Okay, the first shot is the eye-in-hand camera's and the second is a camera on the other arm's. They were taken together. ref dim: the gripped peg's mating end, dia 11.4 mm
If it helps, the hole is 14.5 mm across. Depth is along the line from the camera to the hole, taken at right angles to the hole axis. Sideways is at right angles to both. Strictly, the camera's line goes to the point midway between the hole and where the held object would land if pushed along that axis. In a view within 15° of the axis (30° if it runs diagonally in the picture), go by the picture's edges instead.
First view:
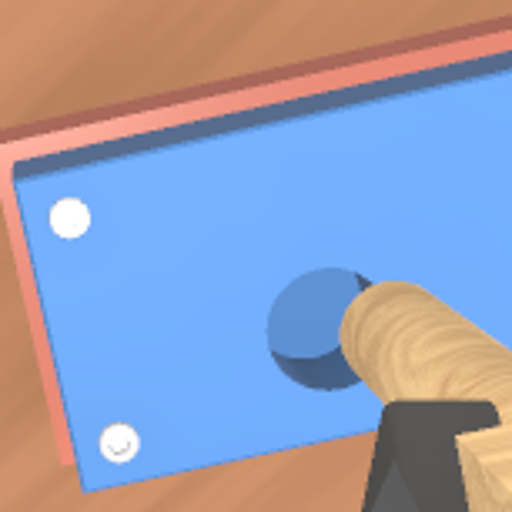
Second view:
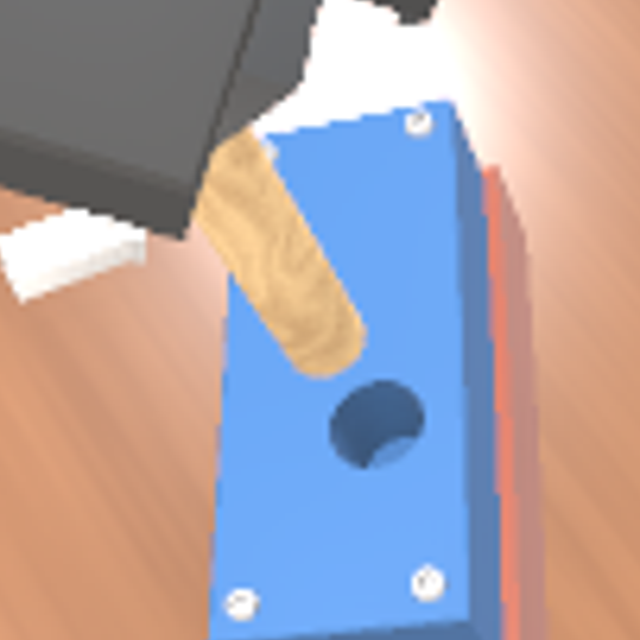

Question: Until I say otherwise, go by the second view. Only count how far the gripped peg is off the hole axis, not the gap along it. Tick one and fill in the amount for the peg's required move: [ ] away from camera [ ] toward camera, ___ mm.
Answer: Toward camera, 5 mm
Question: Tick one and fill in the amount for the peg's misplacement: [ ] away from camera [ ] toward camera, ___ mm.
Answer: Away from camera, 5 mm
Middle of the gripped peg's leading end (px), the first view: (393,333)
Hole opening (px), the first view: (329,329)
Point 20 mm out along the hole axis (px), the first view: (364,367)
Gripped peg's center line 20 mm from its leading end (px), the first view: (440,375)
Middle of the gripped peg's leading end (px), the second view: (326,341)
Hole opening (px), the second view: (376,423)
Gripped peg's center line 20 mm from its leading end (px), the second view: (276,261)
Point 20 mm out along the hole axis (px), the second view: (333,353)
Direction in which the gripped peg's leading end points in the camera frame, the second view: [0.37, 0.40, 0.84]
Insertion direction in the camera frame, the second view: [0.37, 0.40, 0.84]
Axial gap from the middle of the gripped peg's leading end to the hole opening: 17 mm
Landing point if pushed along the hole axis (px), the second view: (362,401)
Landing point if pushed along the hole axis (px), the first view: (361,304)
